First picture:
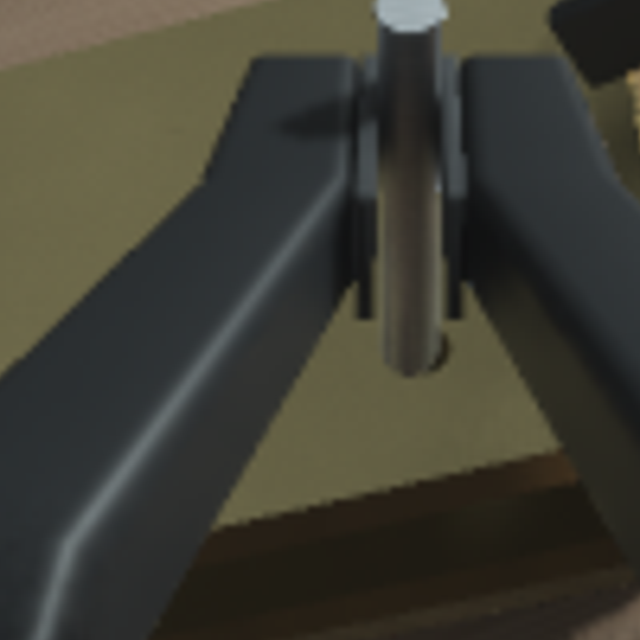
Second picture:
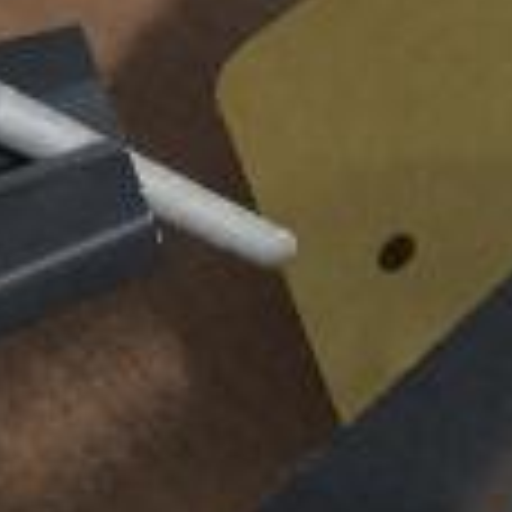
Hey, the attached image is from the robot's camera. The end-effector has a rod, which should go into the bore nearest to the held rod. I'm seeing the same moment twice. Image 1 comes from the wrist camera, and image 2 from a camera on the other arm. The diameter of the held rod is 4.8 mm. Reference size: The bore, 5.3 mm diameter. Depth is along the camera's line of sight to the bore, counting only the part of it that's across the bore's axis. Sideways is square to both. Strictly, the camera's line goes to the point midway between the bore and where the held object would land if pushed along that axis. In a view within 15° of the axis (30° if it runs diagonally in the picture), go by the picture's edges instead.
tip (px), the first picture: (409, 353)
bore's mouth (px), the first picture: (423, 351)
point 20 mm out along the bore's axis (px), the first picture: (365, 226)
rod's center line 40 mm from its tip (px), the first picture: (409, 56)
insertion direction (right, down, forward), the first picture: [0.26, 0.63, 0.73]
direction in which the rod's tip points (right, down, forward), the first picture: [0.00, 0.63, 0.78]
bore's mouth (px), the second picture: (396, 252)
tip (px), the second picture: (278, 250)
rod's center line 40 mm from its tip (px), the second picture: (21, 123)
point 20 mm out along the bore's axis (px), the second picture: (294, 161)
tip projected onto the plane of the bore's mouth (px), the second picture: (340, 301)
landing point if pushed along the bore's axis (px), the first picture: (443, 425)
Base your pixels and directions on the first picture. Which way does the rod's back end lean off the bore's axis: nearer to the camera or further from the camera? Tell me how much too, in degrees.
nearer, 7°
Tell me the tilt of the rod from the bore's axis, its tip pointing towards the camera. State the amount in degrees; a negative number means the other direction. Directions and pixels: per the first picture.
-7
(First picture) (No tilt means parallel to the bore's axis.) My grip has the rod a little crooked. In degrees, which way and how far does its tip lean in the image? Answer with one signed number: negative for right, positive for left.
14°
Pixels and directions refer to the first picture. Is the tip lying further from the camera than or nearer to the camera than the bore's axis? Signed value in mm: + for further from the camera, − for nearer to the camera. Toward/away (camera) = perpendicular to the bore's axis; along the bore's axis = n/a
-8.6
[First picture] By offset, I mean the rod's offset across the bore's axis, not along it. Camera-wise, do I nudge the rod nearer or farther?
farther
